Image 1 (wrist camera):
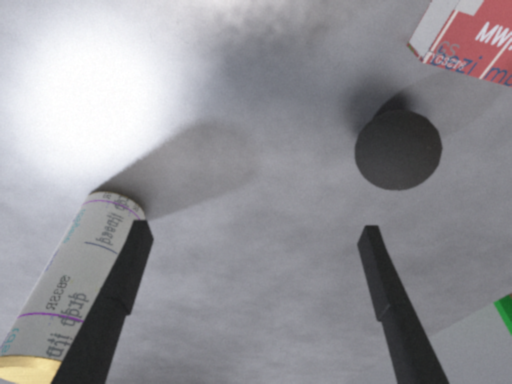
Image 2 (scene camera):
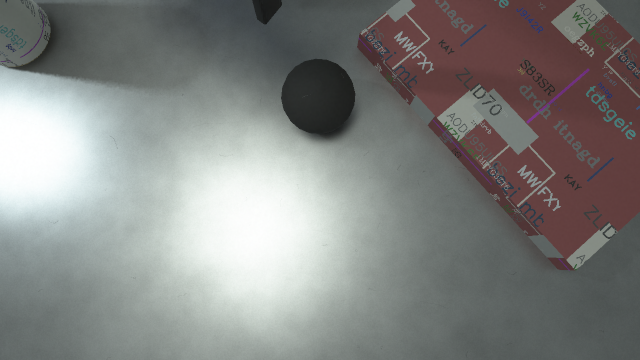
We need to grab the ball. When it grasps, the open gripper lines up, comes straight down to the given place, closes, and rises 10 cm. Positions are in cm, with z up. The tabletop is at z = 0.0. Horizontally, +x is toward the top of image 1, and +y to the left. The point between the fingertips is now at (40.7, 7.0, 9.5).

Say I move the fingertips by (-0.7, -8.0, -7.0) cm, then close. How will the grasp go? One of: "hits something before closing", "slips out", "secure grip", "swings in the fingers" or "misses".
secure grip
